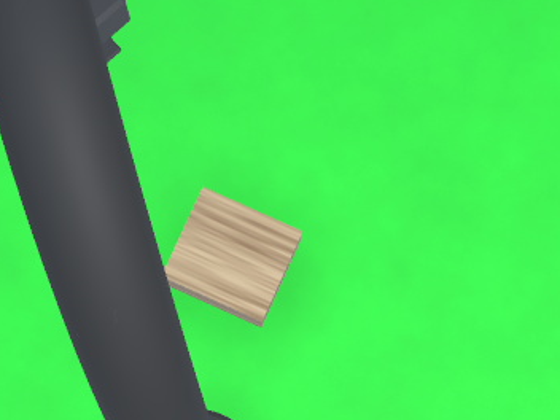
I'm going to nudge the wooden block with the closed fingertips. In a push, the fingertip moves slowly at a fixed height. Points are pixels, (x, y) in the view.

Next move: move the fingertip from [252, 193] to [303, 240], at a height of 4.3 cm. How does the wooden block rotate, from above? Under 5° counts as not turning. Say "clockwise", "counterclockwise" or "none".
clockwise
